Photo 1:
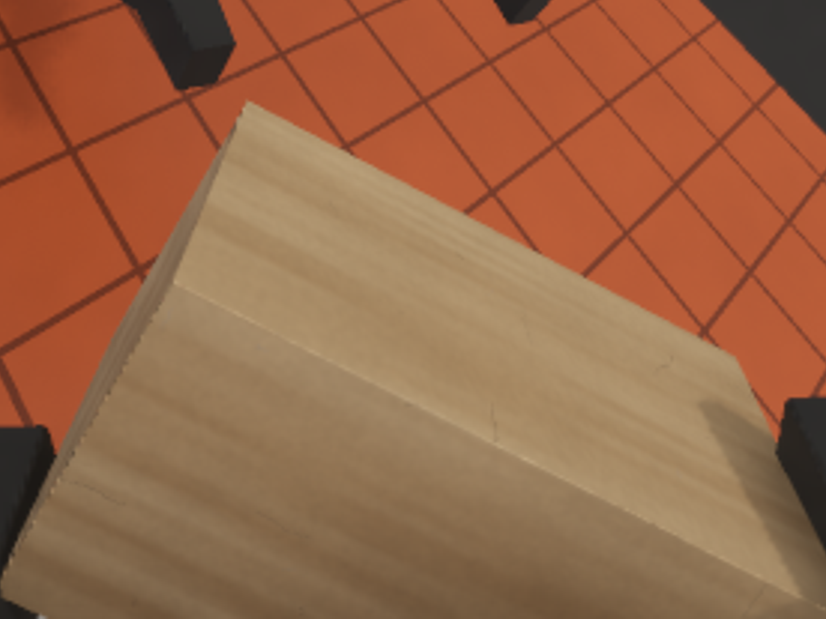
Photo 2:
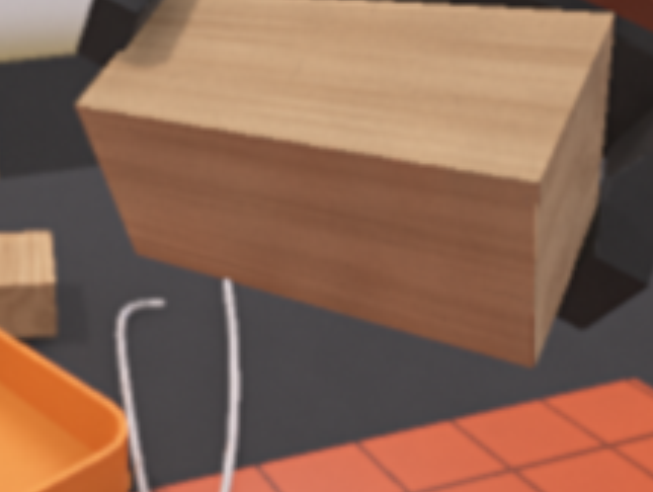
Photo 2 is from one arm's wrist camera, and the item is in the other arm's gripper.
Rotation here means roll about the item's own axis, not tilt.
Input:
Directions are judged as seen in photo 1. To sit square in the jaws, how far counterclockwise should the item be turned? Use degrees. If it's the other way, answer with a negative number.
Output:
32

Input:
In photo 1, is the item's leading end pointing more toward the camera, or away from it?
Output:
away
